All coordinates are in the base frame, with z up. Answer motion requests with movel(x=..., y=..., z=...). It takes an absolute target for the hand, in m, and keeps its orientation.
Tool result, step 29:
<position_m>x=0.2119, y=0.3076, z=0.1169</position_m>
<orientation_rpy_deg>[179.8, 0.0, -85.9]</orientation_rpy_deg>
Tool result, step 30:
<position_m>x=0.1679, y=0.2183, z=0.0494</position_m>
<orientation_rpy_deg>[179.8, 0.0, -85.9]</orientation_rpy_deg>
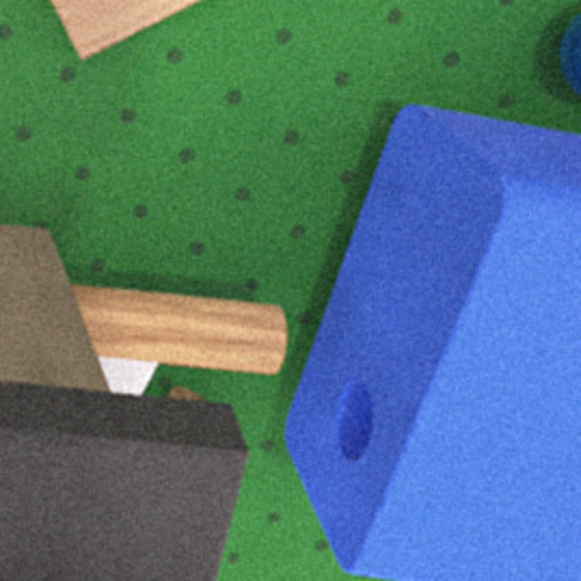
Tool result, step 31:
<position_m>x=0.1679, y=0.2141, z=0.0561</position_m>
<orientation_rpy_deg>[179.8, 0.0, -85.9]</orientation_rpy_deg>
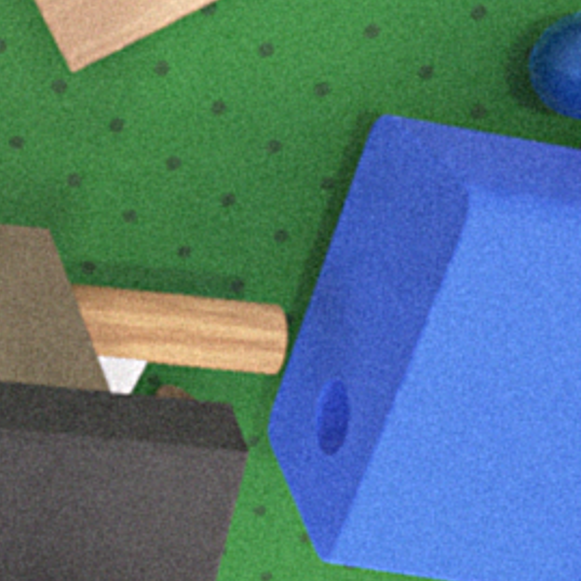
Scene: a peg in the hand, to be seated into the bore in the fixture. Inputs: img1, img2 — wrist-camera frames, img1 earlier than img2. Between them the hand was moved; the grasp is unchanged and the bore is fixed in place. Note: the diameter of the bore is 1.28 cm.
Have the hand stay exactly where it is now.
movel(x=0.1679, y=0.2141, z=0.0561)
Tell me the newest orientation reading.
[179.8, 0.0, -85.9]
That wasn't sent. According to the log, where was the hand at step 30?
x=0.1679, y=0.2183, z=0.0494
